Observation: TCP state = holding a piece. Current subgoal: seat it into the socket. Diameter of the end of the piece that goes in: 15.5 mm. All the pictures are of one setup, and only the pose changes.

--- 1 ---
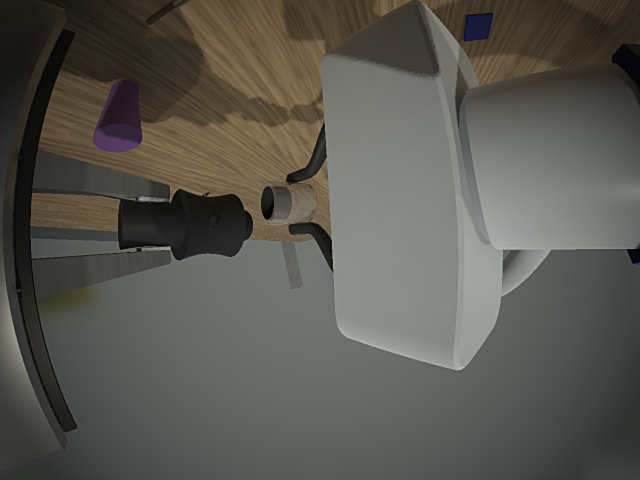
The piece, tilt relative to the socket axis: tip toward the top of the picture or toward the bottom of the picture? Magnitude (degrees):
3.4° down
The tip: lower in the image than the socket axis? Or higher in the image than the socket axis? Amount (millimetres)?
11.0 mm lower
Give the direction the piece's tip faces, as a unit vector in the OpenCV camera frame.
[0.64, -0.02, 0.77]

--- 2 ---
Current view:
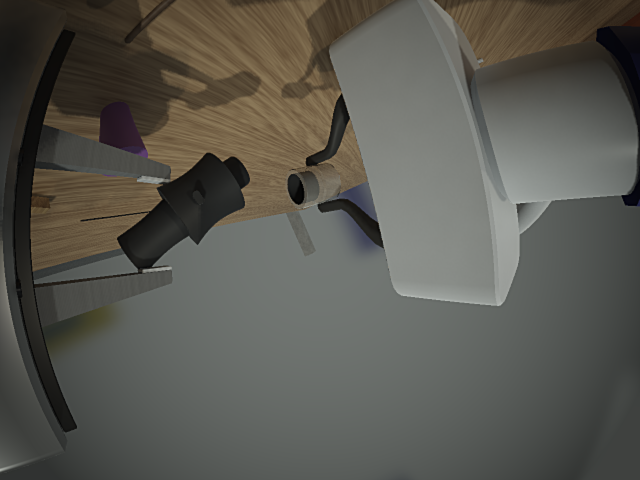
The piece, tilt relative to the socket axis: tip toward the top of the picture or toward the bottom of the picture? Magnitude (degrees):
20.5° up
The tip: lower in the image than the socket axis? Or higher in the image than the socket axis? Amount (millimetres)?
15.7 mm higher
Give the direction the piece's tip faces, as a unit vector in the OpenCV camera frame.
[0.66, -0.63, 0.42]

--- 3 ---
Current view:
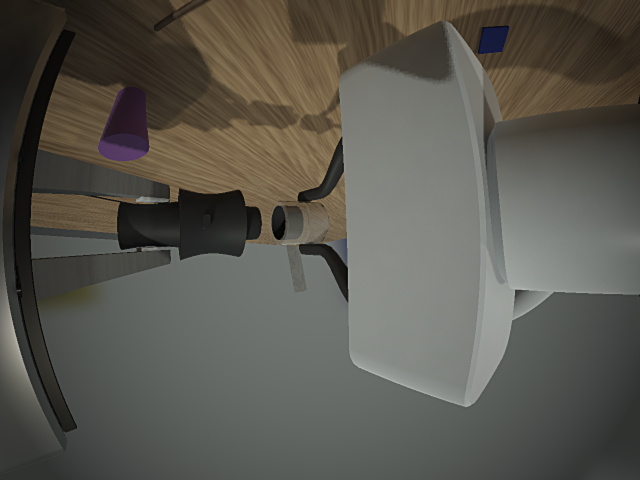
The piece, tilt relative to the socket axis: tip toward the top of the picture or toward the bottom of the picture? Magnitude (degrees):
0.0°
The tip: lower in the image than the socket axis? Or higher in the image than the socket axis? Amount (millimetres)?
0.0 mm
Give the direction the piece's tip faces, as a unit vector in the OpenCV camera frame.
[0.83, -0.04, 0.56]

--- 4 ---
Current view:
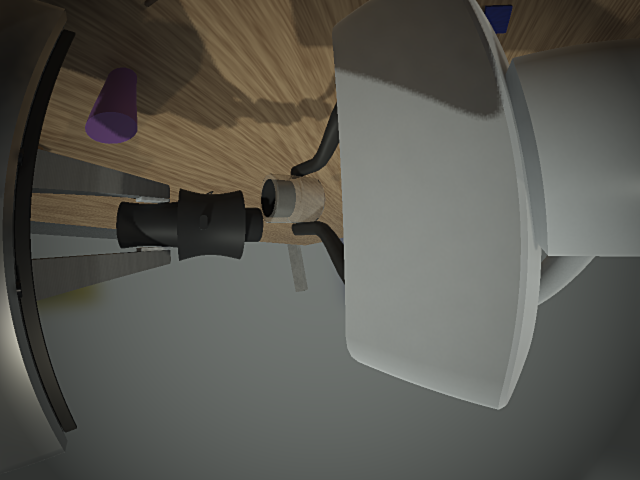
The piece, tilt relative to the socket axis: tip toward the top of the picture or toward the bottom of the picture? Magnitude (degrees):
1.0° down
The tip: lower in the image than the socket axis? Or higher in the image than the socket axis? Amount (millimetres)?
11.9 mm lower
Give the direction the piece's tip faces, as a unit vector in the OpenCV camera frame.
[0.88, -0.01, 0.48]

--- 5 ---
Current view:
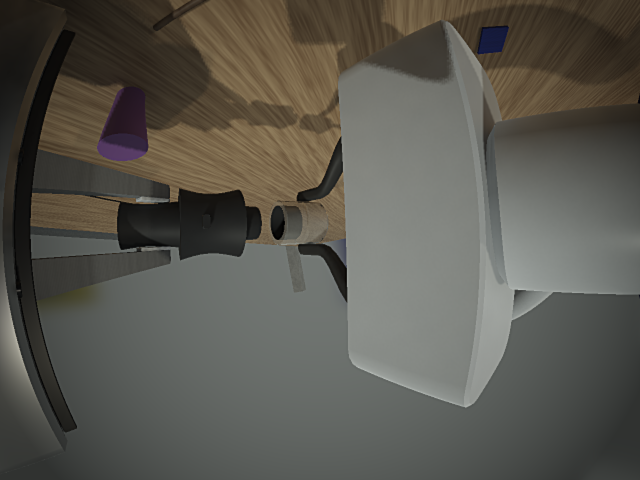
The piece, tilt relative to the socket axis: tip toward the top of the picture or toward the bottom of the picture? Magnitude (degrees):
0.0°
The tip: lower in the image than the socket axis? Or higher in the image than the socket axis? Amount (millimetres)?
0.0 mm
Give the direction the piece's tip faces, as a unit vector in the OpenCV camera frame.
[0.83, -0.04, 0.56]

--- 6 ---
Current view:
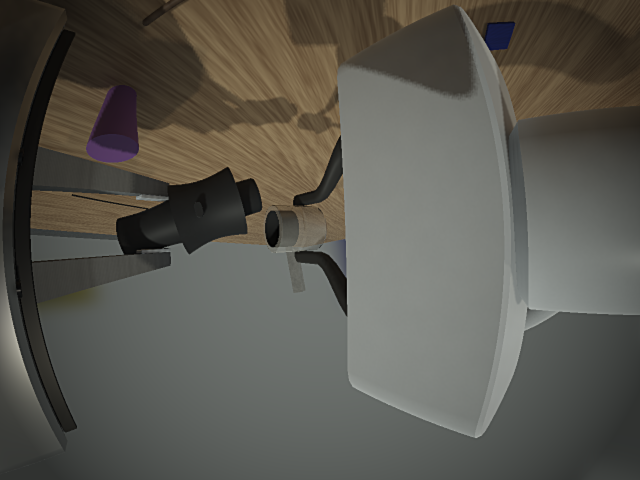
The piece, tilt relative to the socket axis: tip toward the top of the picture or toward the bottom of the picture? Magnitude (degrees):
17.9° up
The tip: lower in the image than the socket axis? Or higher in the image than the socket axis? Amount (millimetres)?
15.3 mm higher
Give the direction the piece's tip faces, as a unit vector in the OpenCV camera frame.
[0.87, -0.33, 0.37]
